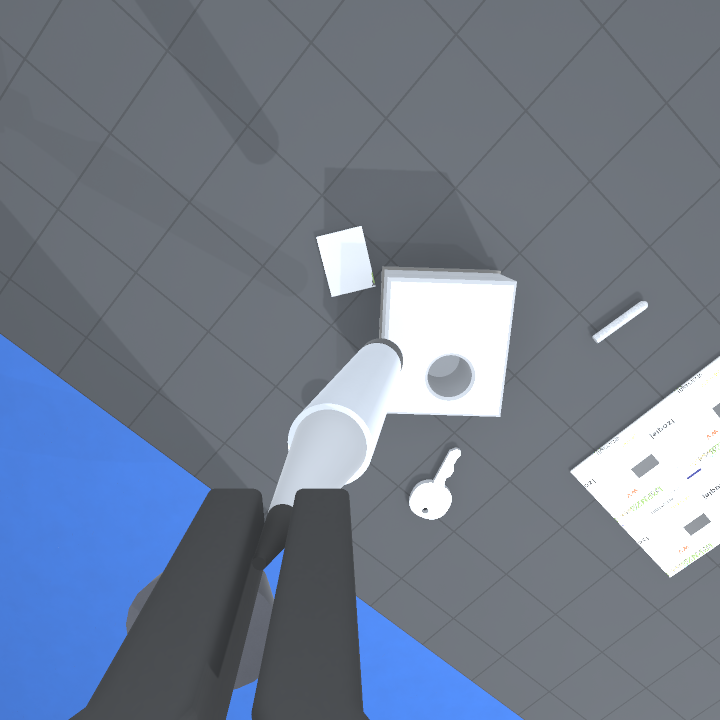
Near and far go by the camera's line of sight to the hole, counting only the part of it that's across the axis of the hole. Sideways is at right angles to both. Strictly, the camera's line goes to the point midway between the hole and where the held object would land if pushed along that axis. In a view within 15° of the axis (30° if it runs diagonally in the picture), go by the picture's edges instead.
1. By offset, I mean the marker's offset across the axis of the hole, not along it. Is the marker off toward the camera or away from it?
toward
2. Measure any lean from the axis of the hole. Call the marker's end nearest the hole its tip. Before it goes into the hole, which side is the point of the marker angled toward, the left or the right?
It's angled toward the right.
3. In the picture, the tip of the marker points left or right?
right
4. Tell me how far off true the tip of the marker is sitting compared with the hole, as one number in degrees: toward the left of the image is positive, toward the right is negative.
-6°
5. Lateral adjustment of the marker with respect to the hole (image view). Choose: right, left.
Right
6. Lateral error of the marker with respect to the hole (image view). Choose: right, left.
Left
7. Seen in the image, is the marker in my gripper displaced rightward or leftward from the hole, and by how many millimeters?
Leftward, 26.3 mm
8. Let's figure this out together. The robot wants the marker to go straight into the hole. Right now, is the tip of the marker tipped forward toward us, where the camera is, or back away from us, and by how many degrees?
Back away from us, 9 degrees.
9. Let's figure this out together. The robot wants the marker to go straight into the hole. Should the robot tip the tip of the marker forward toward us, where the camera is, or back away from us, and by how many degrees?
Forward toward us, 9 degrees.
